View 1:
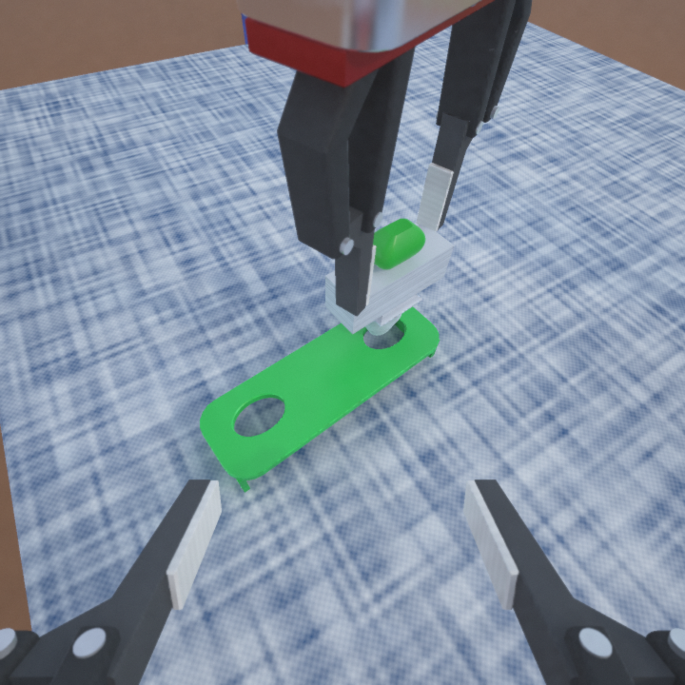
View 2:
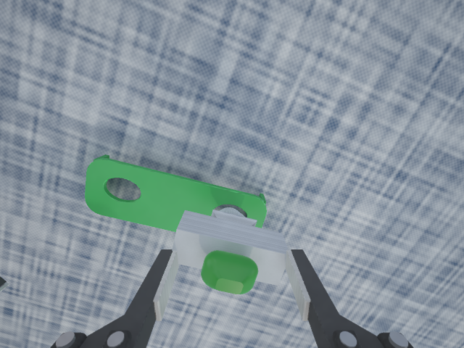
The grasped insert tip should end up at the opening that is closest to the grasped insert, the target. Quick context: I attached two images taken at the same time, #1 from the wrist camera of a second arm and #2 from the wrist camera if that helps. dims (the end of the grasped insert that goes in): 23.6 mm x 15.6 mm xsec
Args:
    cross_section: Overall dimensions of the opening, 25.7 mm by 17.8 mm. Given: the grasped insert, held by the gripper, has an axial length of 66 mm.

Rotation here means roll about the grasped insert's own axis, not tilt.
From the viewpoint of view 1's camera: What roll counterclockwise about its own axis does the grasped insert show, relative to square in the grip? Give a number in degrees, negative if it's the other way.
-15

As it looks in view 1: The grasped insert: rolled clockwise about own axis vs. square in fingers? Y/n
Yes
